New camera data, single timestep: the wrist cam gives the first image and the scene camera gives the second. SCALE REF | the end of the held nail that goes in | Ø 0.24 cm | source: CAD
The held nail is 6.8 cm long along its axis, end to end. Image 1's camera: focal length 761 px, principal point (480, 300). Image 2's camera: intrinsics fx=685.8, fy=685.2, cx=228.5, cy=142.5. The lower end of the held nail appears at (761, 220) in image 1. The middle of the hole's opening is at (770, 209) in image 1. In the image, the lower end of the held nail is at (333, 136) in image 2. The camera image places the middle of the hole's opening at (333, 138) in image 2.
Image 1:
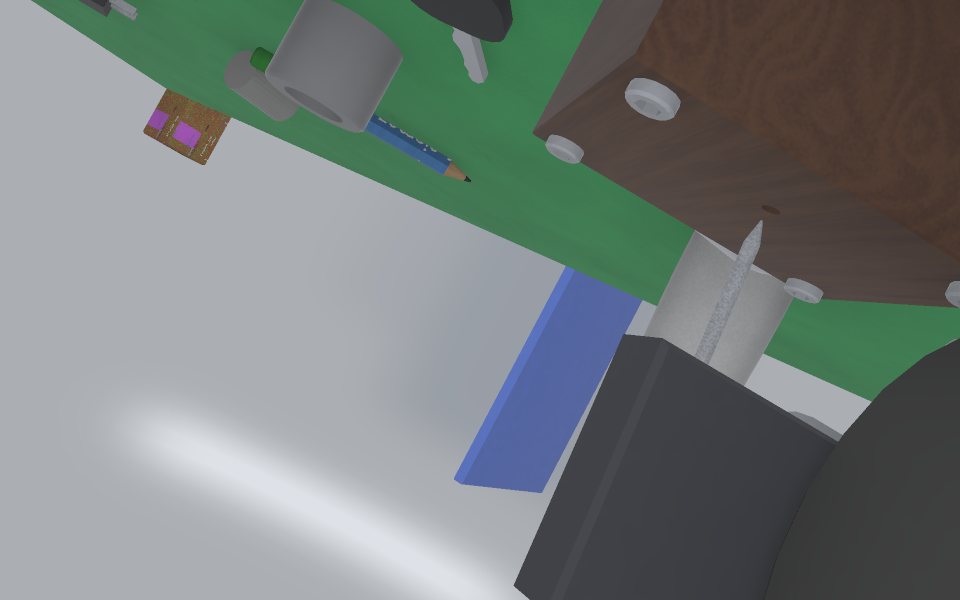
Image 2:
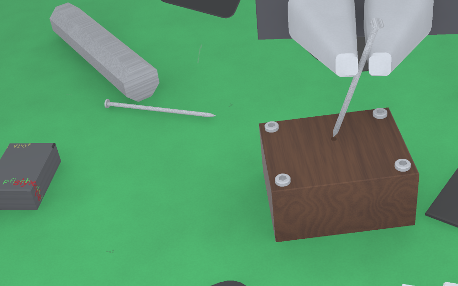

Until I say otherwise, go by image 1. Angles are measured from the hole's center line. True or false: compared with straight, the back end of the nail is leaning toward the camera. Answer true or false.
false

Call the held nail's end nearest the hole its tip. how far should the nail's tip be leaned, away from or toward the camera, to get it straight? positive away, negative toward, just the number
+19°

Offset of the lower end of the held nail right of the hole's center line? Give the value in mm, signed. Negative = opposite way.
-0.4

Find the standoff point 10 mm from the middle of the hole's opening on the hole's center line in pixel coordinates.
(738, 271)

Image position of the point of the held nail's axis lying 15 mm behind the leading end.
(720, 315)

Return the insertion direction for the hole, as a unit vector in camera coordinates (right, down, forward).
[0.47, -0.88, 0.04]

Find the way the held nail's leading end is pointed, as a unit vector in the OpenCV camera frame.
[0.31, -0.92, -0.25]

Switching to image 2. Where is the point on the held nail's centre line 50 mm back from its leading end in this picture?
(364, 56)

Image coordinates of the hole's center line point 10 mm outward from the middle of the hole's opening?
(333, 120)

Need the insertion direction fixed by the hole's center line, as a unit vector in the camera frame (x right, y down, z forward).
[0.10, 0.79, 0.60]

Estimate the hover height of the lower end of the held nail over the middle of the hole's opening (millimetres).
1.8 mm

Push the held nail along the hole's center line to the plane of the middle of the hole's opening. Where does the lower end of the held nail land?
(333, 139)

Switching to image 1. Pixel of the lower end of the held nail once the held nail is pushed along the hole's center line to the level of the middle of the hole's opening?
(767, 209)

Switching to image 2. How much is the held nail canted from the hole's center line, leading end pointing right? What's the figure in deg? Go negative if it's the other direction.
-14
